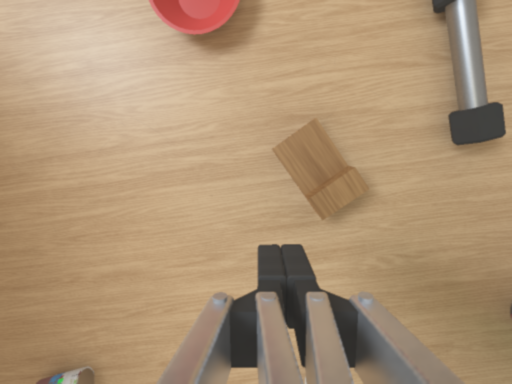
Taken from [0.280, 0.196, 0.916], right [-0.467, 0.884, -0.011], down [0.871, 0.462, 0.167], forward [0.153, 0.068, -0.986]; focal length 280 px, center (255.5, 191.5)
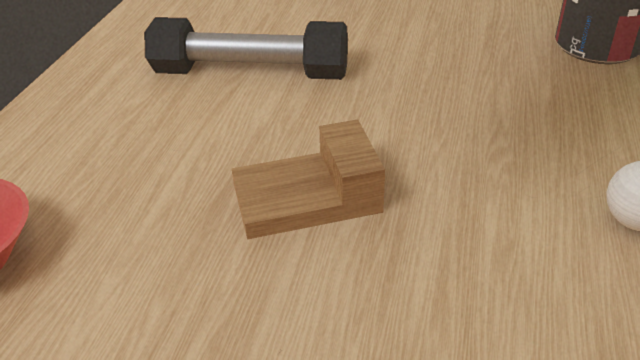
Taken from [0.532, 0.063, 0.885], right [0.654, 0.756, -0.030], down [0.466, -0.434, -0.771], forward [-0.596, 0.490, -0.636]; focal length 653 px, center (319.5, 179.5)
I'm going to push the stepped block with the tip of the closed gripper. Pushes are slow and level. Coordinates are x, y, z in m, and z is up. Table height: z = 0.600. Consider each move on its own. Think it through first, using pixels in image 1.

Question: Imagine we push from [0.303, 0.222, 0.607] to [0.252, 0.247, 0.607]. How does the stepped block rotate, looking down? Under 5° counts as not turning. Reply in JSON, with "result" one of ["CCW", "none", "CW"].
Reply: Center of mass: [322, 175]
Path: [269, 173] to [312, 143]
Looking along the push, its line passes 0.034 m left of the center of mass.
Pushing on the left turns it clockwise.
Answer: {"result": "CW"}

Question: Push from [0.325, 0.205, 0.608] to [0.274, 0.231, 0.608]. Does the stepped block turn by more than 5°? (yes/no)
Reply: Center of mass: [322, 175]
Path: [247, 184] to [289, 154]
Looking along the push, its line passes 0.039 m left of the center of mass.
Pushing on the left turns it clockwise.
Answer: yes

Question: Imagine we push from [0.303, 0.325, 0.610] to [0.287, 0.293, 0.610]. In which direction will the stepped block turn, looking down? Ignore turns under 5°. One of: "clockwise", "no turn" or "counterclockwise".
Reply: Center of mass: [322, 175]
Path: [350, 216] to [333, 191]
The line of the push goes through the center of mass.
That leaves almost no lever to turn it.
Answer: no turn
